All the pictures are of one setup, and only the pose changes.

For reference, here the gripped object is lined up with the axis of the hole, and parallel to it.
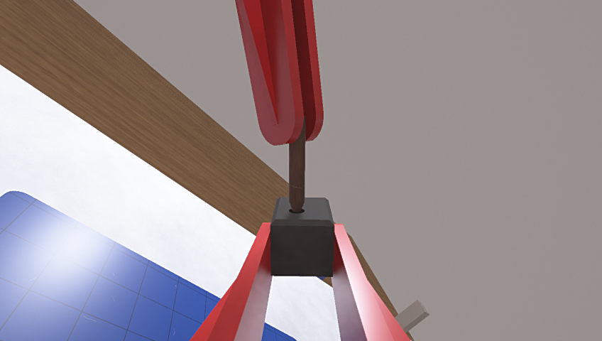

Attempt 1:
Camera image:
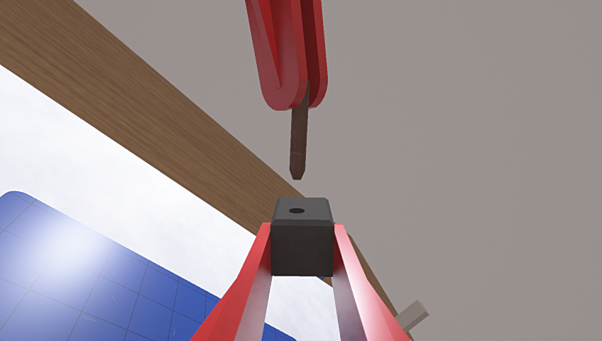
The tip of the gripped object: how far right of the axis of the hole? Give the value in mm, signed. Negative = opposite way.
-0.1
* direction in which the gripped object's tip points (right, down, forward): [-0.05, 0.98, 0.19]

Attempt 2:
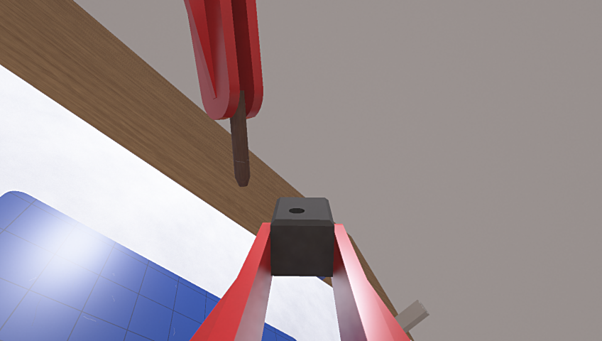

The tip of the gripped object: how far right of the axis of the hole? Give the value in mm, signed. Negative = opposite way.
-22.7
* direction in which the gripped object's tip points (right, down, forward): [0.04, 0.98, 0.21]

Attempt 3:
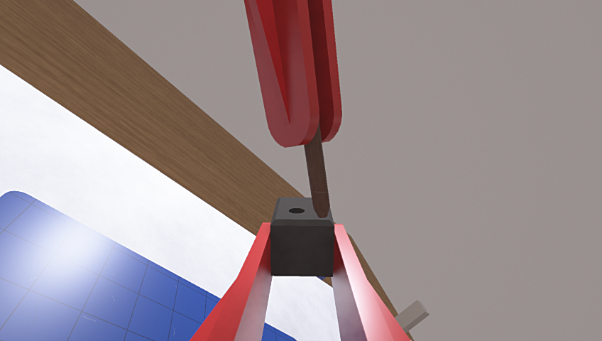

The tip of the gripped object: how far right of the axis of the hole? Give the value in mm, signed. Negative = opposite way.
10.7
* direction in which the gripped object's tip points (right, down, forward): [0.15, 0.95, 0.27]

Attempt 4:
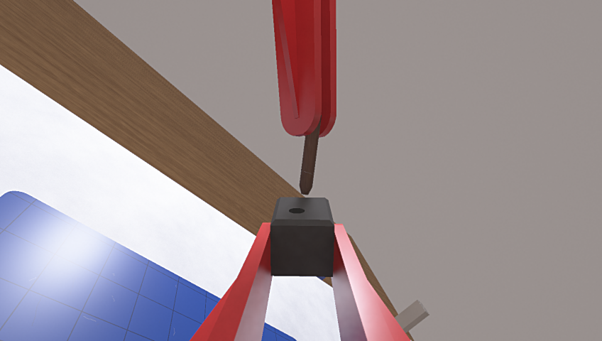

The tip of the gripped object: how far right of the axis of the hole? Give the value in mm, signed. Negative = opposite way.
3.6
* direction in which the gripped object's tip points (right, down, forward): [-0.12, 0.99, 0.10]

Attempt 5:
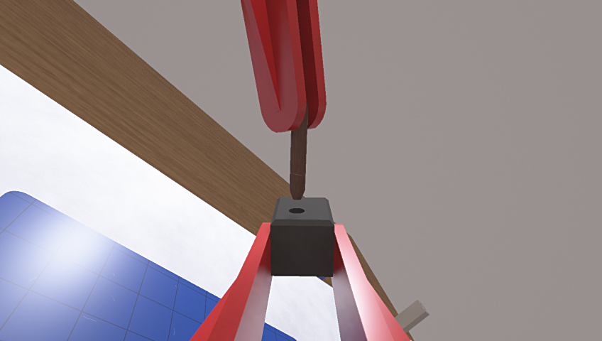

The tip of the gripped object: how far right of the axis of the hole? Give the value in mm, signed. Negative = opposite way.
0.1
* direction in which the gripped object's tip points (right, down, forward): [-0.03, 0.98, 0.19]

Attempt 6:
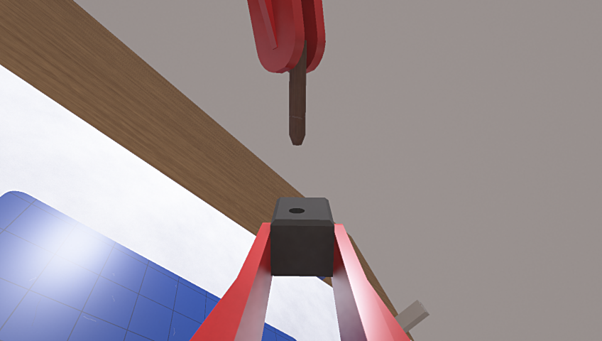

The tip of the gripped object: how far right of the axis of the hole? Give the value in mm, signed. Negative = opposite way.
0.0
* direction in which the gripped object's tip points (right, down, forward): [-0.01, 0.97, 0.22]

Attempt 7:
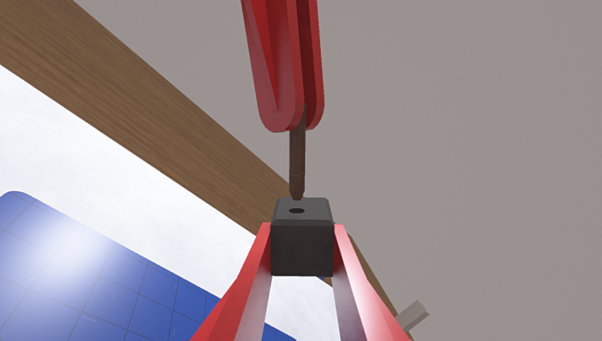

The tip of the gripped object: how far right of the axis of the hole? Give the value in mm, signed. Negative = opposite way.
0.0
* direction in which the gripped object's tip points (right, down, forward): [-0.01, 0.97, 0.22]
